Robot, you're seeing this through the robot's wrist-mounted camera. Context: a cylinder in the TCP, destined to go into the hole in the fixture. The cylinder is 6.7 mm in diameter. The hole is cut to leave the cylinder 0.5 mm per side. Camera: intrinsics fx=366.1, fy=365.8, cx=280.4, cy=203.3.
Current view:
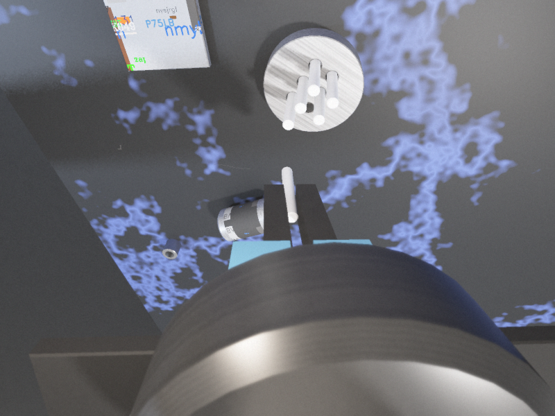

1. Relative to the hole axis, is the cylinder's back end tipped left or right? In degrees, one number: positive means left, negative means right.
-7
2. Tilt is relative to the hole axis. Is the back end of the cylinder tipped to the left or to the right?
right
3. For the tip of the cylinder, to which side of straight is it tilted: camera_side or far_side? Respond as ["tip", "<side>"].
["tip", "far_side"]
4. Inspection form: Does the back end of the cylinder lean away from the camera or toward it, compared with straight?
The back end leans 9° toward the camera.
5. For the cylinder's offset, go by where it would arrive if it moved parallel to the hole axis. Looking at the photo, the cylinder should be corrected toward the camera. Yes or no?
Yes
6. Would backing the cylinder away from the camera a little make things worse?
Yes
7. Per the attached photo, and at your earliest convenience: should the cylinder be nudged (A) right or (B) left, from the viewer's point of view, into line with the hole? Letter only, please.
A
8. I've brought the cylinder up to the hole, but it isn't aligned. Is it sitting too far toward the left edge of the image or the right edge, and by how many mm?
The left edge, 9 mm
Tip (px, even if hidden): (286, 171)
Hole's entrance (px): (308, 108)
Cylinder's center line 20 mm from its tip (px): (288, 187)
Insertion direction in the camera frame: [0.09, -0.67, 0.74]
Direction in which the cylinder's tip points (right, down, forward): [-0.04, -0.56, 0.83]
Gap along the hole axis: 43 mm
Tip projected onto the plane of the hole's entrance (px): (291, 134)
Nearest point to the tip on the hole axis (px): (305, 143)
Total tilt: 11°
